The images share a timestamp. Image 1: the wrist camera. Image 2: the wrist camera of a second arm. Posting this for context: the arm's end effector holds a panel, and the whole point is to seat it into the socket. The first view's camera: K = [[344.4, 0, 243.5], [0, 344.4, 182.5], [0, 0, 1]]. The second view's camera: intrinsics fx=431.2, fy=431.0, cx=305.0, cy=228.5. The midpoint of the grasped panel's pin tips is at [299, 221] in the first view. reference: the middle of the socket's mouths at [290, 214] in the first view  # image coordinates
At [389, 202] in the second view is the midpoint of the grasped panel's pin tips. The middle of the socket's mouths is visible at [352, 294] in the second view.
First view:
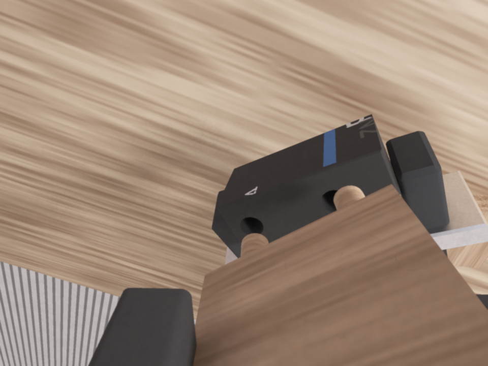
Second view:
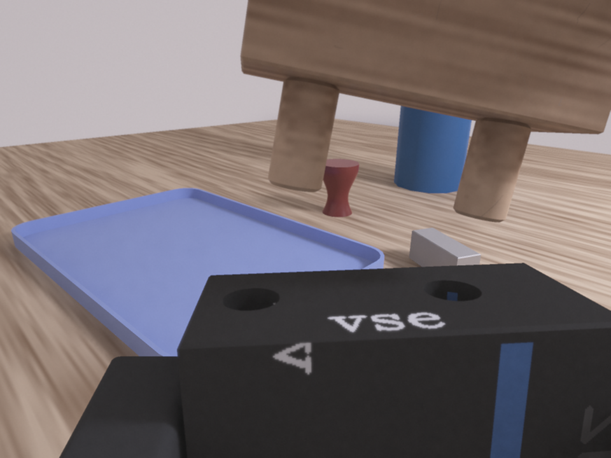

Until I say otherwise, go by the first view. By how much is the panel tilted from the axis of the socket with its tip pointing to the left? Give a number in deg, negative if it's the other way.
9.6
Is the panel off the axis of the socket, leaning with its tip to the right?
No
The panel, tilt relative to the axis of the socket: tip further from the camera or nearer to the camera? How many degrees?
5.9° further
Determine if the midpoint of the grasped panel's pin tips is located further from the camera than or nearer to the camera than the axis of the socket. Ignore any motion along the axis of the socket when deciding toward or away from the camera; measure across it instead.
Nearer
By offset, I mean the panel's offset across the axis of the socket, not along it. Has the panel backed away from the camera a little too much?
No
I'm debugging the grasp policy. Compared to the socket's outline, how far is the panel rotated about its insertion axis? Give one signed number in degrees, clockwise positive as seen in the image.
-3.8°
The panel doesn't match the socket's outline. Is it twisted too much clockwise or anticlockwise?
anticlockwise
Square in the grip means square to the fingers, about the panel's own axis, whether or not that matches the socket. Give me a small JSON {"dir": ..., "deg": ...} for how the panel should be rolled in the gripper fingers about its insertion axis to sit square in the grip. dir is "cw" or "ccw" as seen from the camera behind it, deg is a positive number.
{"dir": "cw", "deg": 32.0}
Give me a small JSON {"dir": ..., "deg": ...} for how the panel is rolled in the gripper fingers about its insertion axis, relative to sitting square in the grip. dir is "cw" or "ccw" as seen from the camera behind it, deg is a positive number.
{"dir": "ccw", "deg": 32.0}
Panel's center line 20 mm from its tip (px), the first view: [308, 265]
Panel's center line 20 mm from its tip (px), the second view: [418, 75]
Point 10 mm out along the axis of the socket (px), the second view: [353, 232]
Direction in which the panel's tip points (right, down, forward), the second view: [-0.18, 0.96, 0.22]
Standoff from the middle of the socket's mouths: 13.4 mm
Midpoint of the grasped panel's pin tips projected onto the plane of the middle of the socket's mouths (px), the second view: [387, 280]
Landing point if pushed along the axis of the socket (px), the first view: [302, 196]
